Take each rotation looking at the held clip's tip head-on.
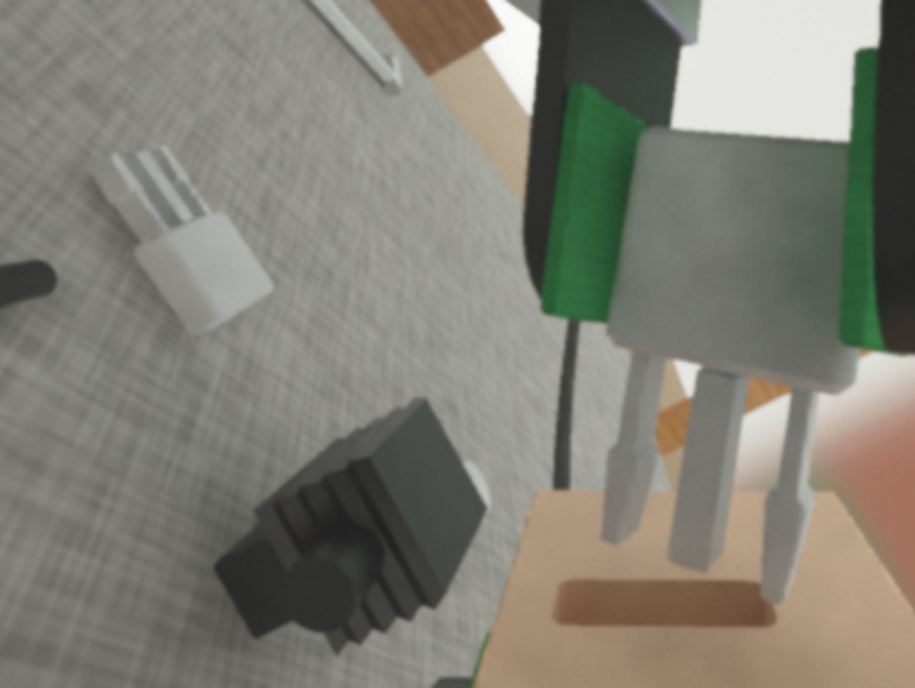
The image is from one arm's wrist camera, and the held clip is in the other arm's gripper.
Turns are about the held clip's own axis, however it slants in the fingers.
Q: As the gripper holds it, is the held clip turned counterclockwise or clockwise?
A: Clockwise
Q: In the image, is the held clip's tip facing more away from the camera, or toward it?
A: Away
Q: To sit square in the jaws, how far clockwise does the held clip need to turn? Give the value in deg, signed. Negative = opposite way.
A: -8
